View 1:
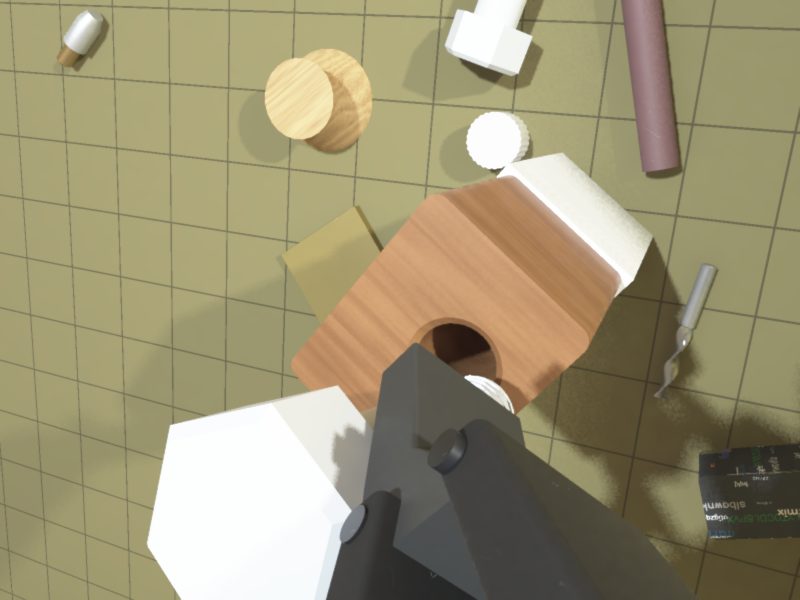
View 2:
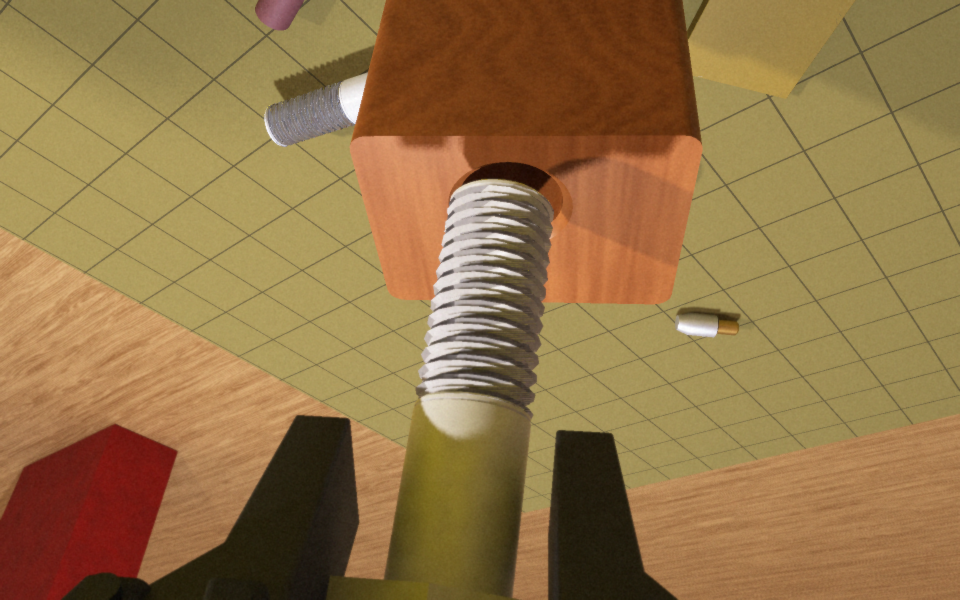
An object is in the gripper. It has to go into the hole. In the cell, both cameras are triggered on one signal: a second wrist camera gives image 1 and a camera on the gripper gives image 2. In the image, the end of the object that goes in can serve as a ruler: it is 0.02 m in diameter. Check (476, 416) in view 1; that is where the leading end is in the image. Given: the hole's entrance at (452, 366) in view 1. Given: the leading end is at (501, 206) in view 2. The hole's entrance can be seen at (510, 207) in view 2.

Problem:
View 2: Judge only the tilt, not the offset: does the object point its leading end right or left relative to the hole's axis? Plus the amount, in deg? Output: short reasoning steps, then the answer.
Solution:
Leading end at (501, 206)
50 mm back along its center line: (463, 475)
If it were straight, that would be at (482, 456)
The difference has a component of 18.0 px left
At about 6.54 px/mm, that's 18.0 / 6.54 = 2.8 mm
Its tail end leans asin(2.8 / 50) = 3° that way, so its leading end points right
Answer: 3° right
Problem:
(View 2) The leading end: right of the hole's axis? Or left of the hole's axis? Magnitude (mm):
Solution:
1.7 mm left
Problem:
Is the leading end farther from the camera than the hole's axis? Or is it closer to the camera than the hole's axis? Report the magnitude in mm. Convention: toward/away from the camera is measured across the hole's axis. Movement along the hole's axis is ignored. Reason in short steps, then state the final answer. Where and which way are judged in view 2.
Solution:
View 2: leading end at (501, 206), hole at (510, 207)
View 1: leading end at (476, 416), hole at (452, 366)
Let g be the gap along the axis, d the offset away from view 2's camera, and s the offset to the right in view 2
s ≈ -1.7 mm
In view 2 it looks 0.0 mm out along the axis: 0.73 g + 0.68 d = 0.0
In view 1 it looks 12.1 mm across the axis (down is positive): -1.0 d - 0.07 s = 12.1
Solving: g = 11.2 mm, d = -12.0 mm
Answer: 12.0 mm closer
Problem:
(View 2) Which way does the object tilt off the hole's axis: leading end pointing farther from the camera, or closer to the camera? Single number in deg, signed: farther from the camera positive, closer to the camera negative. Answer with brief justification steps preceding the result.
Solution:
Leading end at (501, 206)
50 mm back along its center line: (463, 475)
If it were straight, that would be at (482, 456)
The difference has a component of 26.0 px farther from the camera
At about 2.72 px/mm, that's 26.0 / 2.72 = 9.6 mm
Its tail end leans asin(9.6 / 50) = 11° that way, so its leading end points closer to the camera
Answer: -11
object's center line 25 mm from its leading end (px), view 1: (431, 438)
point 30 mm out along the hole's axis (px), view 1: (408, 409)
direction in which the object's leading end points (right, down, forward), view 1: [0.46, -0.04, 0.89]
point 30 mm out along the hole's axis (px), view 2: (502, 327)
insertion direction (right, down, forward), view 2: [0.07, -0.81, 0.59]
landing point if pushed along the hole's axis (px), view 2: (504, 164)
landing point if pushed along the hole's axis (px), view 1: (489, 399)
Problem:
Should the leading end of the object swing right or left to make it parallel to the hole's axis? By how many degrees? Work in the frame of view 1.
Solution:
5° left
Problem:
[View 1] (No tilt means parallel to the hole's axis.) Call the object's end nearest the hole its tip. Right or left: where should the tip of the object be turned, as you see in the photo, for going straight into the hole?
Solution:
left
